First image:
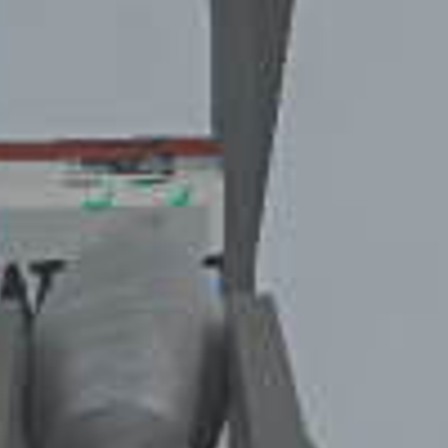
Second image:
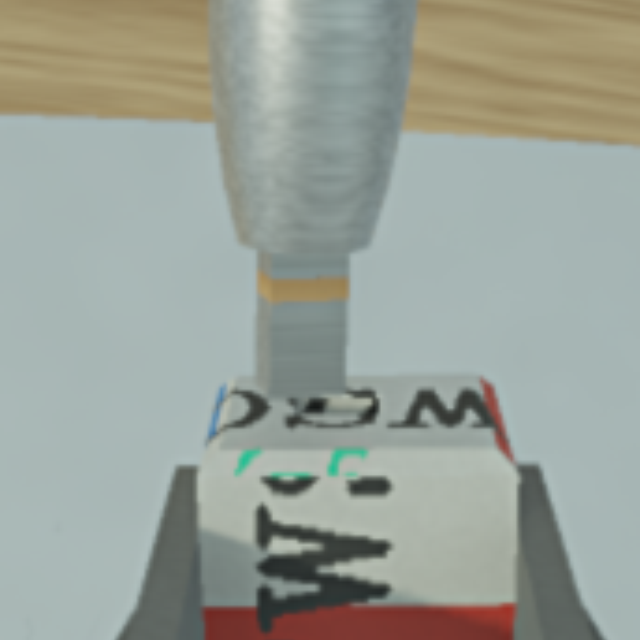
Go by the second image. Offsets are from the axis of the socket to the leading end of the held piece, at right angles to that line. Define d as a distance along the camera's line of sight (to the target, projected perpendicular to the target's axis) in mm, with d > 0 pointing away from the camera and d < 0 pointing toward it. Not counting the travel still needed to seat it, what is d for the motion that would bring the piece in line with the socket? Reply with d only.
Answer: 8.1

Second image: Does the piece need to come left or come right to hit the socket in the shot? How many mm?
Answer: Right, 2.7 mm

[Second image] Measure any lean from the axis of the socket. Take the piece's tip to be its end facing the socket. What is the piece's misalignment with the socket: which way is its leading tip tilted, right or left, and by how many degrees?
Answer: Left, 3 degrees

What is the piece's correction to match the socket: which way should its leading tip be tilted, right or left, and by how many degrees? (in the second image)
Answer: Right, 3 degrees

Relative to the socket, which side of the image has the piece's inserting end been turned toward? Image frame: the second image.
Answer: Left
